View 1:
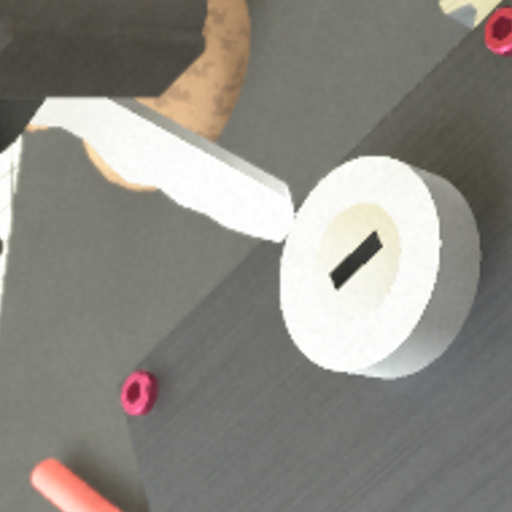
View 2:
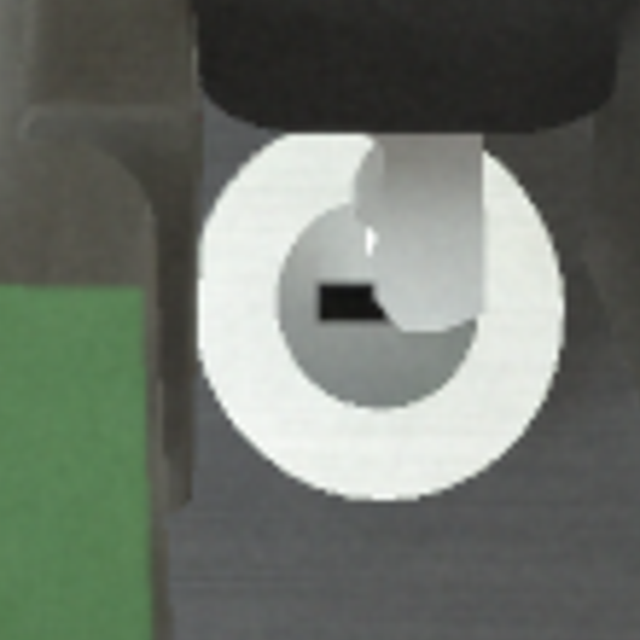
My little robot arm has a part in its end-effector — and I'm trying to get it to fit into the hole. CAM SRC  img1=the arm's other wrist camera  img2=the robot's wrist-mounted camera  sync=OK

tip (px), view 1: (287, 228)
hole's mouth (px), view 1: (355, 260)
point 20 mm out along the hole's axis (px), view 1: (229, 227)
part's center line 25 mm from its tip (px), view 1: (85, 118)
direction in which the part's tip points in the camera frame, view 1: [0.77, 0.50, 0.39]
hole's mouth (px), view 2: (377, 302)
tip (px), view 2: (420, 313)
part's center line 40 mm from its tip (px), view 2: (403, 17)
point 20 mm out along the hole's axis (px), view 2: (400, 323)
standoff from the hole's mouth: 13 mm
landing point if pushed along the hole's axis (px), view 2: (404, 300)
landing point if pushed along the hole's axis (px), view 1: (365, 249)

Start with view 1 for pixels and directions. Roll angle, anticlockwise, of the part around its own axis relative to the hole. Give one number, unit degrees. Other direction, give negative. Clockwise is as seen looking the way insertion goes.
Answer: -1

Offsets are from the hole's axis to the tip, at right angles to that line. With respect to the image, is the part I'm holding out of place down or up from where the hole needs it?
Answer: up

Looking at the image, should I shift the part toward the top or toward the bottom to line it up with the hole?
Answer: Shift it toward the bottom of the image.

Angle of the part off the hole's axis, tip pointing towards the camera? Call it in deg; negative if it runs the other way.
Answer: 24

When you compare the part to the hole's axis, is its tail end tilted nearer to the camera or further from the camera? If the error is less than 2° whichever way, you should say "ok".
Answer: further

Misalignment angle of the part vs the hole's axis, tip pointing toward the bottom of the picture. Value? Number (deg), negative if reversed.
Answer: 12

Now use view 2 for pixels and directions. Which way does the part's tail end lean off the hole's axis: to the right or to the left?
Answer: left

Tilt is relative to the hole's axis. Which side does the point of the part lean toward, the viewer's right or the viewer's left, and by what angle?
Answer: The viewer's right, 5°
